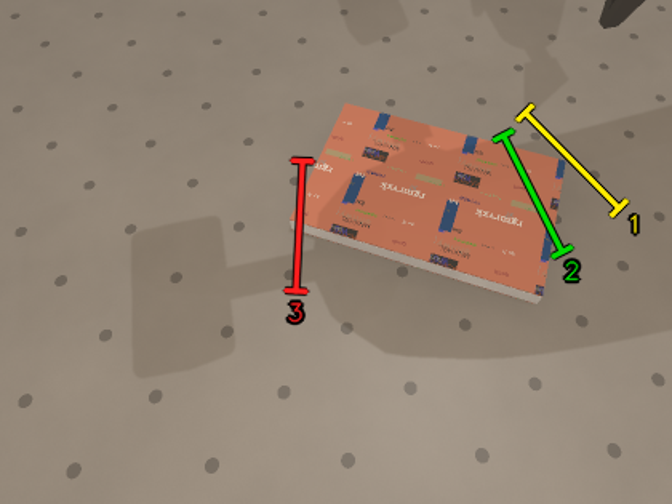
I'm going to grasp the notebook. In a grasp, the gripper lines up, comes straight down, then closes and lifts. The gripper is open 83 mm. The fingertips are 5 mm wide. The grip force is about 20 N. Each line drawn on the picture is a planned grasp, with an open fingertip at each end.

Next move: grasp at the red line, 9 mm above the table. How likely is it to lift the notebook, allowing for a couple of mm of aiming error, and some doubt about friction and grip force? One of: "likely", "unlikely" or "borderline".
unlikely
